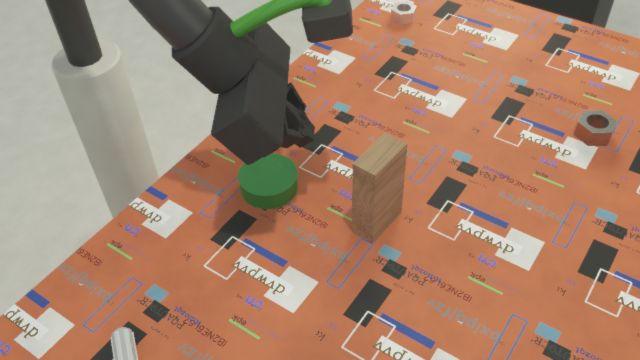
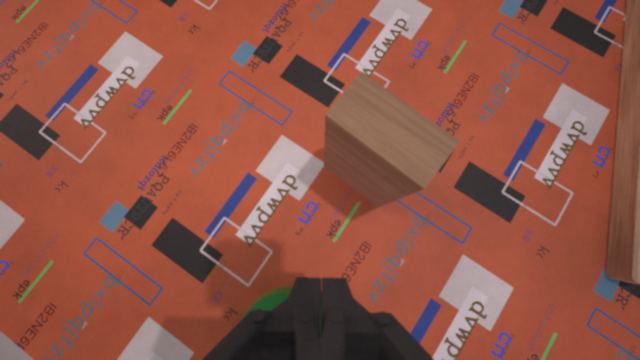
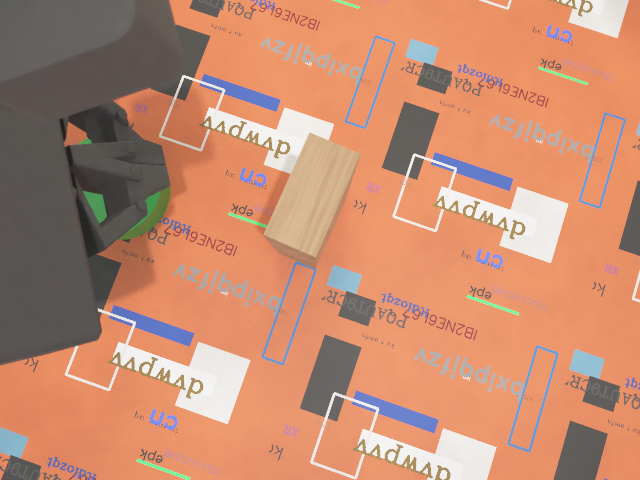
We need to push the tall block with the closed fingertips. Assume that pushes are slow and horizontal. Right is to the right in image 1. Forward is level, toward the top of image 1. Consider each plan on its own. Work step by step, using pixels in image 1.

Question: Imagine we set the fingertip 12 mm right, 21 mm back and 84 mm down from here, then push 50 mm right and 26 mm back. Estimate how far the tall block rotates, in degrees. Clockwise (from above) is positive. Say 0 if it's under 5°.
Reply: Center of mass: [378, 189]
Path: [322, 210] to [372, 229]
Looking along the push, its line passes 18 mm right of the center of mass.
Pushing on the right turns it counterclockwise.
Answer: -42

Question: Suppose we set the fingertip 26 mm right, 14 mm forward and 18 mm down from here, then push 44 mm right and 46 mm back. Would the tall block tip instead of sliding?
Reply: Center of mass: [378, 189]
Path: [334, 140] to [381, 172]
The push is 77 mm up, and the edge of the base is 13 mm past the center of mass.
Tipping takes table friction over about 0.2, and most tables have more.
Answer: Yes

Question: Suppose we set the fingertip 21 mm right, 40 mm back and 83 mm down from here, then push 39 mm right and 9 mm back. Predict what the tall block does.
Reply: Center of mass: [378, 189]
Path: [331, 223] to [370, 229]
Looking along the push, its line passes 20 mm right of the center of mass.
Pushing on the right turns it counterclockwise.
Answer: It slides, and turns counterclockwise by about 30° (seen from above).
